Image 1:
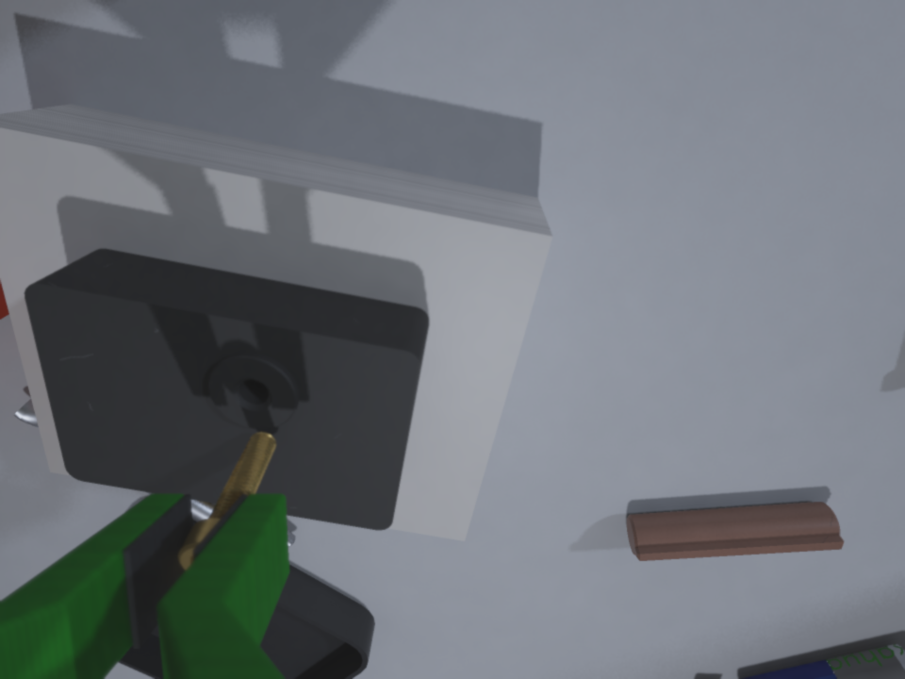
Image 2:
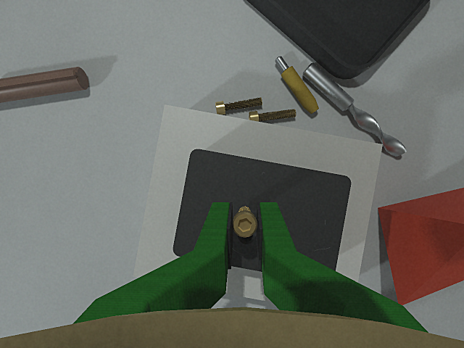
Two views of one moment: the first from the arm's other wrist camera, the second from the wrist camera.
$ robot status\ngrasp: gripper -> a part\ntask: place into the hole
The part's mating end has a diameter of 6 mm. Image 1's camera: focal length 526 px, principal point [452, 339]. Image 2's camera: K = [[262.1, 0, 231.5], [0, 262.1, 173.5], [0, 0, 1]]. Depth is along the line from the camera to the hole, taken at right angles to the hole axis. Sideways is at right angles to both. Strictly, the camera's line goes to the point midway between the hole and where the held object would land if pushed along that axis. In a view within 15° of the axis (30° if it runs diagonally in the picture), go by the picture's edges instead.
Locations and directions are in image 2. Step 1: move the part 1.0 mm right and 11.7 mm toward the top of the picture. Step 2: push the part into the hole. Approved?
No. That move goes the wrong way. Tilt the part's tail end 3 deg right, pivoting on its tip. Move the part 1.0 mm right and 11.7 mm toward the bottom of the picture. Then guide it straight in.
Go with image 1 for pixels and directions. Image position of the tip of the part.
[263, 441]
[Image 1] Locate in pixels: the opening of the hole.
[252, 394]
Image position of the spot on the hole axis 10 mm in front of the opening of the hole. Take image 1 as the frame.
[233, 423]
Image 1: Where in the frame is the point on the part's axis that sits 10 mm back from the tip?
[248, 472]
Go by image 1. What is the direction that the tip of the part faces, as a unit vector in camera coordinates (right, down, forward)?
[0.00, -0.48, 0.88]
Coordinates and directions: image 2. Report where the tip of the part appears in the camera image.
[244, 212]
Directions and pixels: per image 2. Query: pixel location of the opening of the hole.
[246, 235]
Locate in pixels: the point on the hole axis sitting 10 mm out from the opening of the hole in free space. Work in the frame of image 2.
[247, 240]
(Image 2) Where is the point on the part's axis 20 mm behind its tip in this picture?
[244, 219]
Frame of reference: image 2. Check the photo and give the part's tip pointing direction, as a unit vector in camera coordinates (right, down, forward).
[0.05, 0.00, 1.00]
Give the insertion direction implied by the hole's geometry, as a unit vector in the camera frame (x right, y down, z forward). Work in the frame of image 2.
[0.00, 0.01, 1.00]
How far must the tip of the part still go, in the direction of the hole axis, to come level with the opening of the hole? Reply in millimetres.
1.6 mm
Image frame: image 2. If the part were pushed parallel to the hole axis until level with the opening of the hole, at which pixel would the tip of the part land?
[244, 211]
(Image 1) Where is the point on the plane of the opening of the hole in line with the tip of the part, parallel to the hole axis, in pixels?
[266, 437]
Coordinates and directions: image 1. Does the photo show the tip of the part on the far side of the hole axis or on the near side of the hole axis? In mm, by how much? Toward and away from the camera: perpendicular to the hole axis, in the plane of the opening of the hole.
9.2 mm to the far side
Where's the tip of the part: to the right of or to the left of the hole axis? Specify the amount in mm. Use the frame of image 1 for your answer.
7.3 mm right
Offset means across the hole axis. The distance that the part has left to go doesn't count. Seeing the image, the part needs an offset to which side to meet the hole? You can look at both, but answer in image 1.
The left
